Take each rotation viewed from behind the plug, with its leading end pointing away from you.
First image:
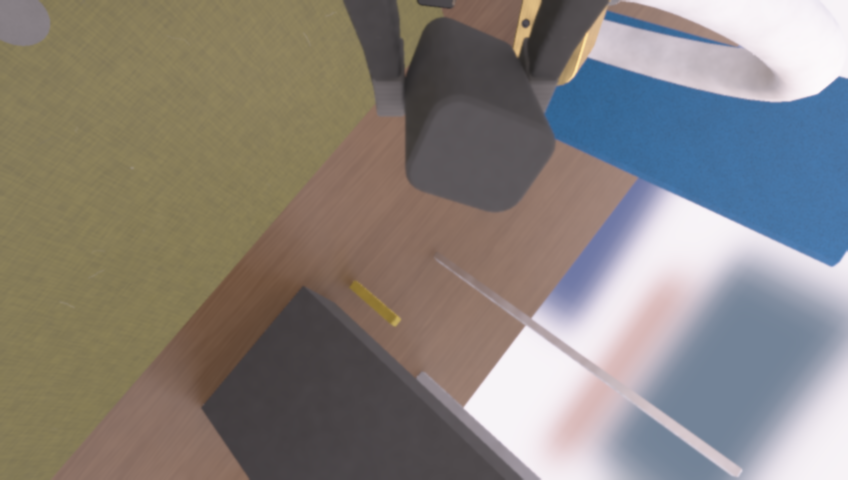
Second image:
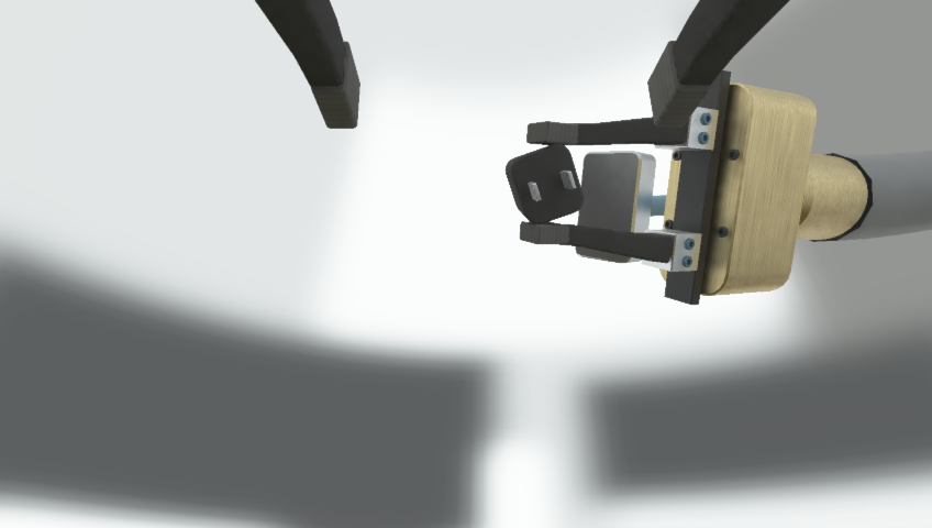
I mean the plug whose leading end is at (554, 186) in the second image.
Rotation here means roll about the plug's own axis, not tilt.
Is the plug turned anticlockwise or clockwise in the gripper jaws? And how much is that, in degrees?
clockwise, 22°
